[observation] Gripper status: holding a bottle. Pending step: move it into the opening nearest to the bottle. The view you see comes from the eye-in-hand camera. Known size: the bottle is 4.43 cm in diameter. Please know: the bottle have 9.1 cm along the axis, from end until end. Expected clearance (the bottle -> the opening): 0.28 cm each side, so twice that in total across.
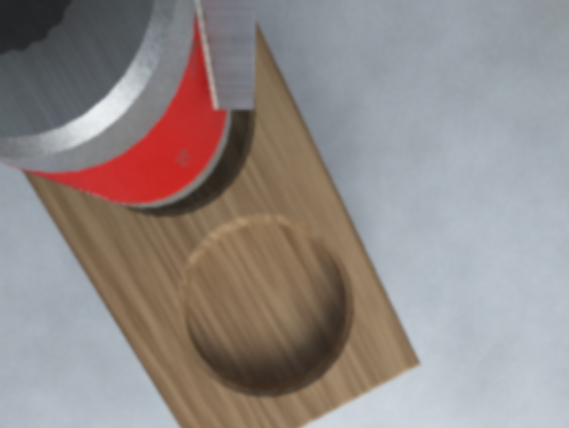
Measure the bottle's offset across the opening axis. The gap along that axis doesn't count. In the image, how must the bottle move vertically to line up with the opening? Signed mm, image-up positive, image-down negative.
+4.6 mm
